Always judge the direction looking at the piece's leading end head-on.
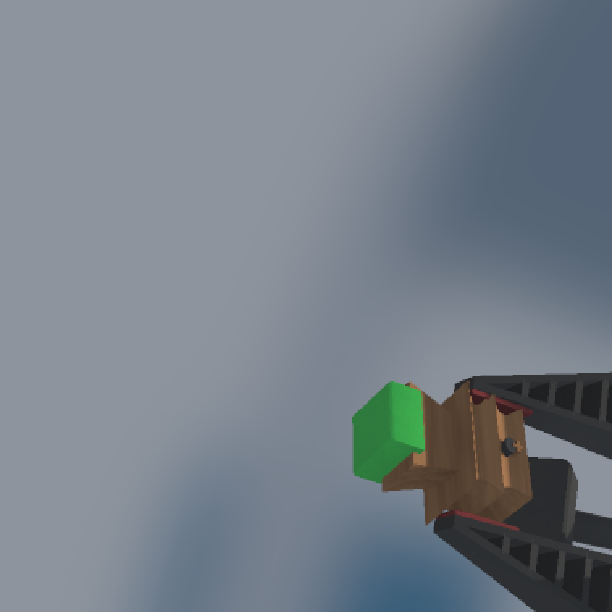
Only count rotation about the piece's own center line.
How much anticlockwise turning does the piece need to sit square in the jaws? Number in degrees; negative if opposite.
-20
